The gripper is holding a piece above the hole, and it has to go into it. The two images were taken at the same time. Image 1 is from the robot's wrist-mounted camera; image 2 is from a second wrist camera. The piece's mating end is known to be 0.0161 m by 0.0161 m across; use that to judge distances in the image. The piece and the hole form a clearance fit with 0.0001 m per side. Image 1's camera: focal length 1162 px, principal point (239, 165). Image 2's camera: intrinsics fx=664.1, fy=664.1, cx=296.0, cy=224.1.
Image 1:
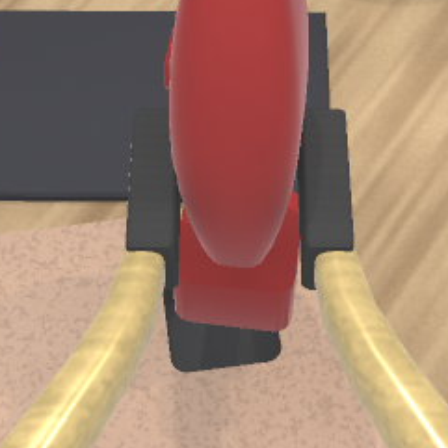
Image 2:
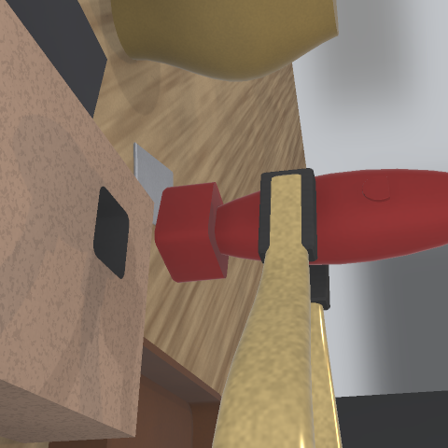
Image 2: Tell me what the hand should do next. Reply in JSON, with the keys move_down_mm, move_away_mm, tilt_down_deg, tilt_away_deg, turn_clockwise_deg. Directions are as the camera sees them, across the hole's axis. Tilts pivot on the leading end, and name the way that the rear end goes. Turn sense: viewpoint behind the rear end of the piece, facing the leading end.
{"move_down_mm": -1.6, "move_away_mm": -2.1, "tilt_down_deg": 0, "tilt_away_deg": -1, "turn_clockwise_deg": -16}
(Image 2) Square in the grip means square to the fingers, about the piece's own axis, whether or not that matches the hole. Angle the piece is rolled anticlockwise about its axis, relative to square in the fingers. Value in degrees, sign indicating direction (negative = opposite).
-8
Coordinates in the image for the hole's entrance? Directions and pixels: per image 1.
(220, 317)
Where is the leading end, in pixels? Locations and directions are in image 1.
(238, 278)
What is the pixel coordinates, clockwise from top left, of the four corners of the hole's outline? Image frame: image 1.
(160, 276), (266, 263), (284, 359), (172, 374)
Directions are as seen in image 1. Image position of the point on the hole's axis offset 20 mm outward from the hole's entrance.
(219, 247)
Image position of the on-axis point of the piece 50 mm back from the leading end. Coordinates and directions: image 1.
(240, 37)
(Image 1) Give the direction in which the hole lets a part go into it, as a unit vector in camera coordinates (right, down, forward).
[0.00, 0.58, 0.82]
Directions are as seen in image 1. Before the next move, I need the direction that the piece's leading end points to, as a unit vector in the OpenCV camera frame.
[0.00, 0.58, 0.81]
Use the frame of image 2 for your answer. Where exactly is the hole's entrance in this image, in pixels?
(112, 233)
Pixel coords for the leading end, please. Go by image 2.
(169, 235)
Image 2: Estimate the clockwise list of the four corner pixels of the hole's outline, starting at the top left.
(100, 181), (130, 216), (123, 282), (92, 252)
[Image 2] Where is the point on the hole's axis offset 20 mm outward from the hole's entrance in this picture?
(202, 224)
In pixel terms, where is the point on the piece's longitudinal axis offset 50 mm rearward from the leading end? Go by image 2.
(402, 211)
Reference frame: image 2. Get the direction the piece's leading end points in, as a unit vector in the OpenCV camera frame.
[-0.99, 0.10, 0.12]
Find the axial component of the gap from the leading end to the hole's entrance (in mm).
11.9 mm
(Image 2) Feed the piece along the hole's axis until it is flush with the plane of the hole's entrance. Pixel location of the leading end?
(117, 240)
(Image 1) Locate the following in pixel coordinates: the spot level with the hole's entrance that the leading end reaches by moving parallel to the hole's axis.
(238, 318)
